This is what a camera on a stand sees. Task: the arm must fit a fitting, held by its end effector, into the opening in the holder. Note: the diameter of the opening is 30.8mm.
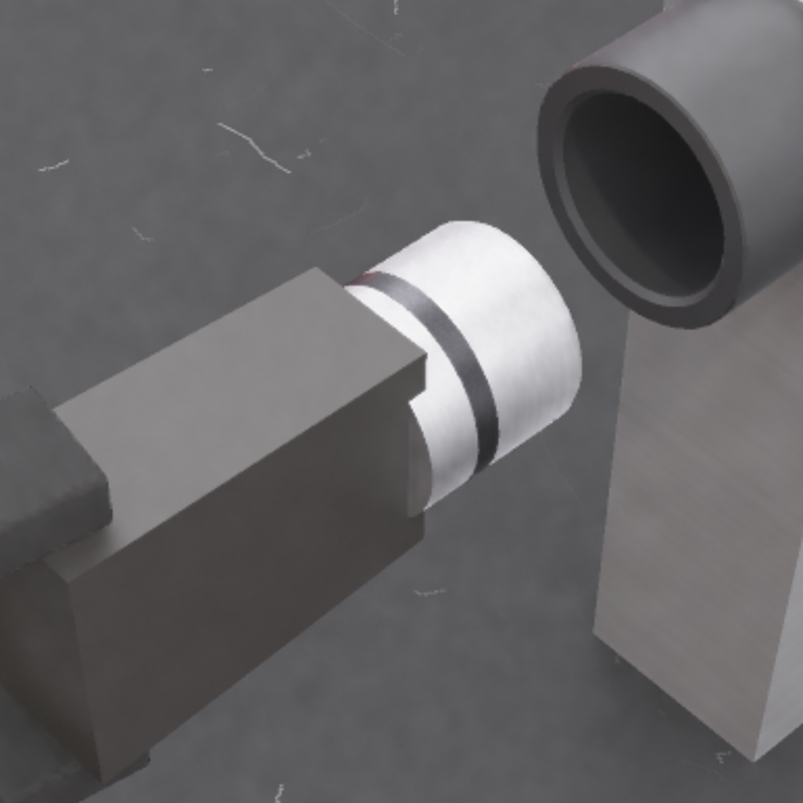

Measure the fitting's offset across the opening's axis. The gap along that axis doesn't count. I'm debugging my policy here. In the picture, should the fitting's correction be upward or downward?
Upward
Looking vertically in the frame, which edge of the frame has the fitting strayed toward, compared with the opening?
The bottom edge
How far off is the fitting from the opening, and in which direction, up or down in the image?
3.7 mm down
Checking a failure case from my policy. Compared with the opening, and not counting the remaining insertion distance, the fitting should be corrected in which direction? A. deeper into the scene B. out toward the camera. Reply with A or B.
A
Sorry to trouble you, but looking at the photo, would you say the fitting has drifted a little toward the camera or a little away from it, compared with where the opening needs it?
toward
